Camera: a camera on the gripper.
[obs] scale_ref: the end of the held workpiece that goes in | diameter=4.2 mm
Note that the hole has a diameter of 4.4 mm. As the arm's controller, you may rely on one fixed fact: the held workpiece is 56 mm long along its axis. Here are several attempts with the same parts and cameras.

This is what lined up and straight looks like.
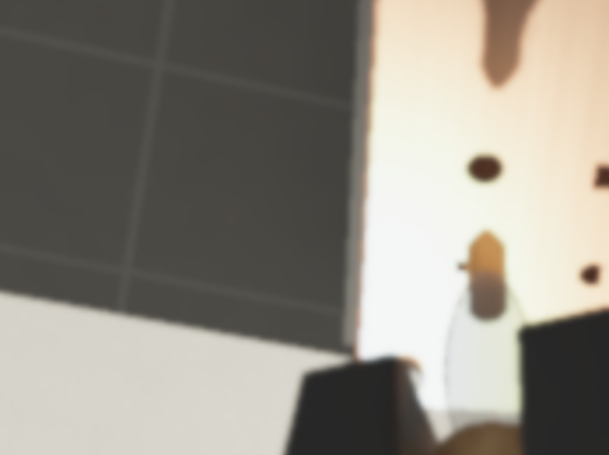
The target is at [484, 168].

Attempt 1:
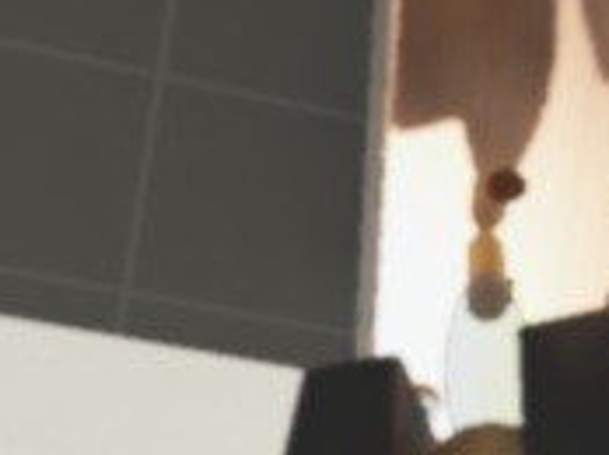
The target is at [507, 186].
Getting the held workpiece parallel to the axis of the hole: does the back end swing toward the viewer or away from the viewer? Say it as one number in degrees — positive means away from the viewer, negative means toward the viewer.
0.0
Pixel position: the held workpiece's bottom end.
[485, 236]
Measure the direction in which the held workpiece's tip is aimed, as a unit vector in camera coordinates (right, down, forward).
[-0.04, -0.72, 0.69]

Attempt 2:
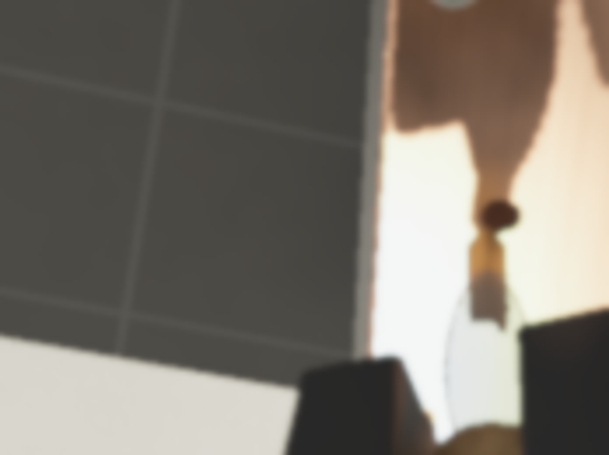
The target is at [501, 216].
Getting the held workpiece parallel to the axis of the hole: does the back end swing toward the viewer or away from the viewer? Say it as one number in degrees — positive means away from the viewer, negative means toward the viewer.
0.0
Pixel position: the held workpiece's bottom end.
[486, 236]
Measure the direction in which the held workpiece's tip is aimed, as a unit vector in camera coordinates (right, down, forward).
[-0.04, -0.72, 0.70]

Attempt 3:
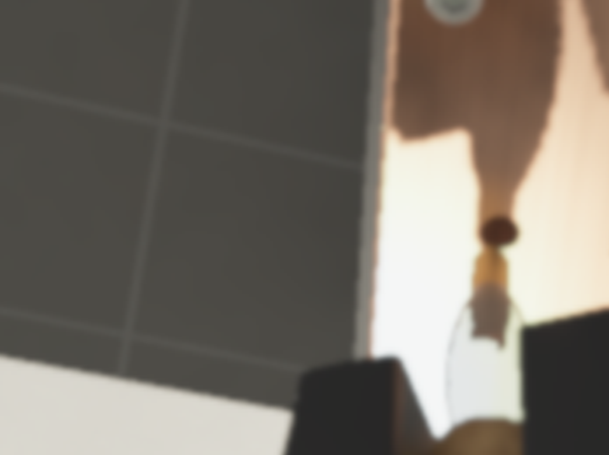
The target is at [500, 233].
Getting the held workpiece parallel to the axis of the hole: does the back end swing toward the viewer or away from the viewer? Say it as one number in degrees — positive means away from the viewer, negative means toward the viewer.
+2.7
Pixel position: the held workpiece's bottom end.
[490, 253]
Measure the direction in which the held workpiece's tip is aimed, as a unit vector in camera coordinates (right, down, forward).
[-0.02, -0.66, 0.75]

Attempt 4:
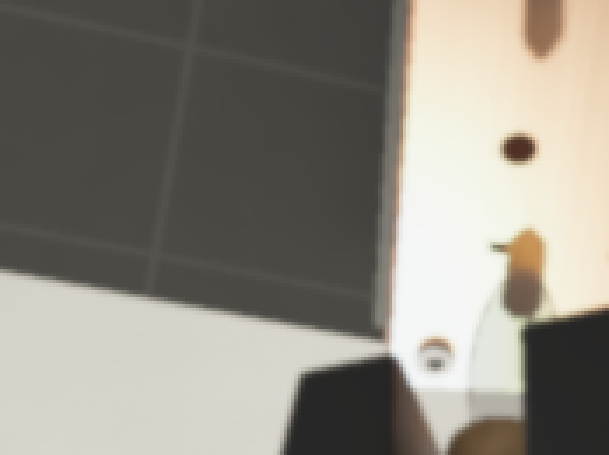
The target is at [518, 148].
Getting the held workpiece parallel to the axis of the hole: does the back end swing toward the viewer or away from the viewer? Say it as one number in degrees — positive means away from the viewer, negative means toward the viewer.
+0.5
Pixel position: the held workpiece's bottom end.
[529, 233]
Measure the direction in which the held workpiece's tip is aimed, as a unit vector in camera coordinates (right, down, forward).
[0.06, -0.71, 0.70]

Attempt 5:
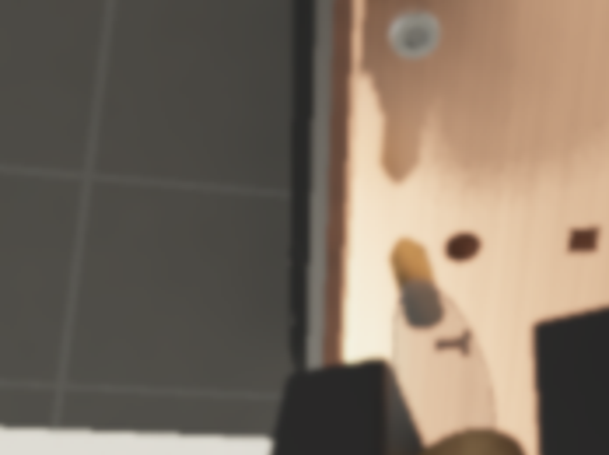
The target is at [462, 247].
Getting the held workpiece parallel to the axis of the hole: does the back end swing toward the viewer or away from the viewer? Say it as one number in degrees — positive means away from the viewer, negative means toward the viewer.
-0.7
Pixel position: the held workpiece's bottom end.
[404, 243]
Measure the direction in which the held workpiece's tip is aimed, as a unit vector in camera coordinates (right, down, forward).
[-0.23, -0.71, 0.67]
